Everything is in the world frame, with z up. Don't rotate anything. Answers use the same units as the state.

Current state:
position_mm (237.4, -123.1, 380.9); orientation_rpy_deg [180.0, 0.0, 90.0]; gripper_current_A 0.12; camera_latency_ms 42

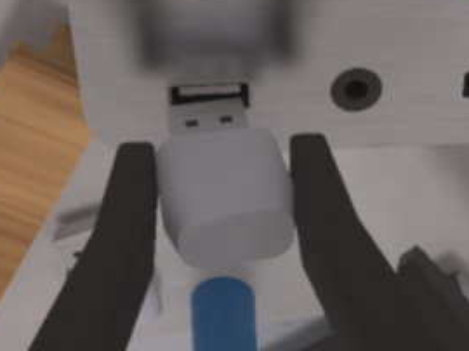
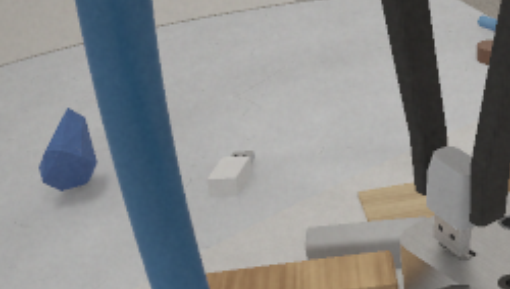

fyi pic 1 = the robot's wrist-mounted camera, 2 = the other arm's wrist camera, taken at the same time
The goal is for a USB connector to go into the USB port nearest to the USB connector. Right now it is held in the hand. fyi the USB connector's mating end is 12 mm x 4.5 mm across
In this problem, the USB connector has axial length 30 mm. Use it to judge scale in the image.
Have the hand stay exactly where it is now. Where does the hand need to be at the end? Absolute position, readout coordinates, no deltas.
(237.4, -123.1, 380.9)
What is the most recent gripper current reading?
0.12 A
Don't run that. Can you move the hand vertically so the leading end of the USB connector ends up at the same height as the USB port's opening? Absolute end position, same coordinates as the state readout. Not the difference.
(237.4, -123.1, 379.0)
